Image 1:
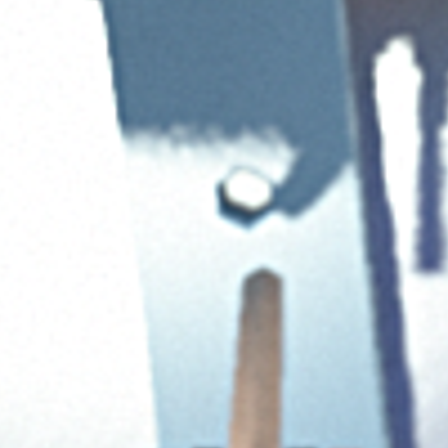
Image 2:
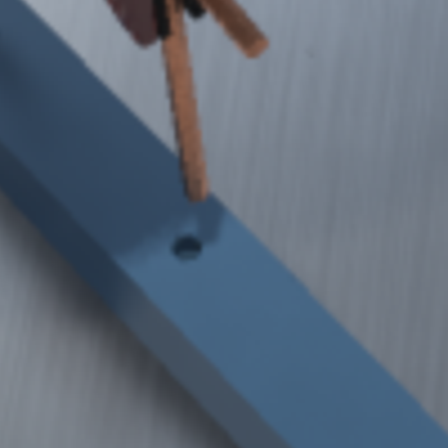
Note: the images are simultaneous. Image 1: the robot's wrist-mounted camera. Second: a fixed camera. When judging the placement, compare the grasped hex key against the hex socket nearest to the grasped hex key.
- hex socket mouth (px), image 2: (187, 247)
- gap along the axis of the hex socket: 1.75 cm
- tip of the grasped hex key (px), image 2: (196, 194)
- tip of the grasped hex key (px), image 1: (263, 287)
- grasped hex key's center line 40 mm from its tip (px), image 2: (173, 40)
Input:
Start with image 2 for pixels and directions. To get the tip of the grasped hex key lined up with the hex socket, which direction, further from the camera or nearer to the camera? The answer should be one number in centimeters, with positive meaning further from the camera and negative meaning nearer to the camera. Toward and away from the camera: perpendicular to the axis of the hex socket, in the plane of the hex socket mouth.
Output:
+0.16
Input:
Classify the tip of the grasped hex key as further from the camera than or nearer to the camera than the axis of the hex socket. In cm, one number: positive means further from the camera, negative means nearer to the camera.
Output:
-0.16
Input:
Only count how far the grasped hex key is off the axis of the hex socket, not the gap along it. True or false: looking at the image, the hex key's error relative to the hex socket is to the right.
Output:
True
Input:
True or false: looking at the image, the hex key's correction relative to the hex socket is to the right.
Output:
False
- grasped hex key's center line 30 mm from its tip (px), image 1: (257, 411)
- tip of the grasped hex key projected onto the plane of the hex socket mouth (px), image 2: (208, 252)
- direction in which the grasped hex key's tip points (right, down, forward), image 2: [0.04, 0.53, 0.84]
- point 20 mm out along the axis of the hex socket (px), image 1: (233, 261)
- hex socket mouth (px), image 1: (244, 199)
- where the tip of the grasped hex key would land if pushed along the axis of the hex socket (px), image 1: (270, 231)
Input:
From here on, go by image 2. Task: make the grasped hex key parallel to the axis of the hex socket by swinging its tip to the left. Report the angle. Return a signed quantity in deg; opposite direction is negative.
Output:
-1
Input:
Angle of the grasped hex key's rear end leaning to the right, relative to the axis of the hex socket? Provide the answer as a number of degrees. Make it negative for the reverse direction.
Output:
+1
